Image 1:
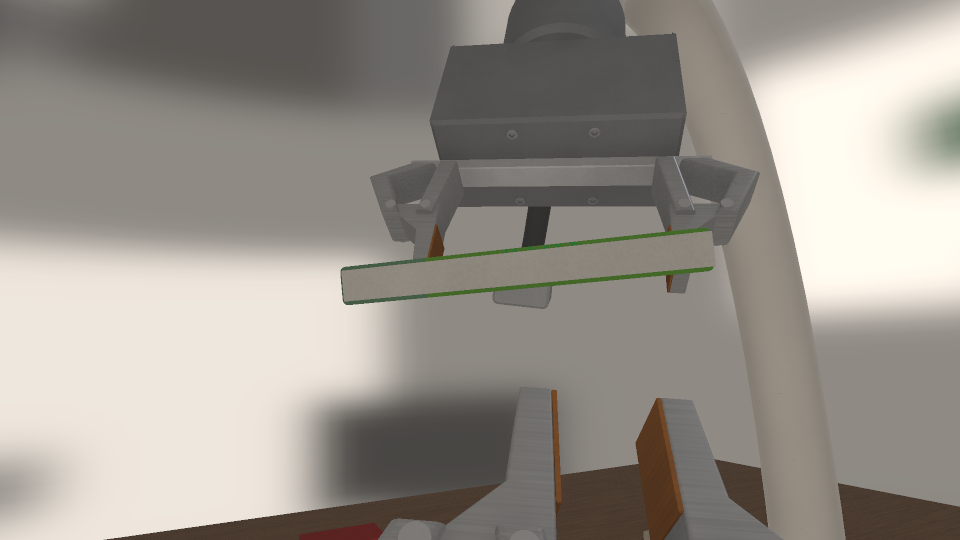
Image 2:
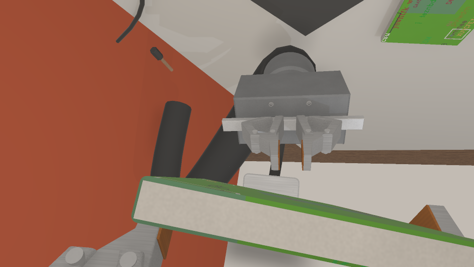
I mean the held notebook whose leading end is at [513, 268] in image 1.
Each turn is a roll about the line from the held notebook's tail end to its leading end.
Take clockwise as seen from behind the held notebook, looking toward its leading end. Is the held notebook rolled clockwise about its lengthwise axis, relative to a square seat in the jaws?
Yes
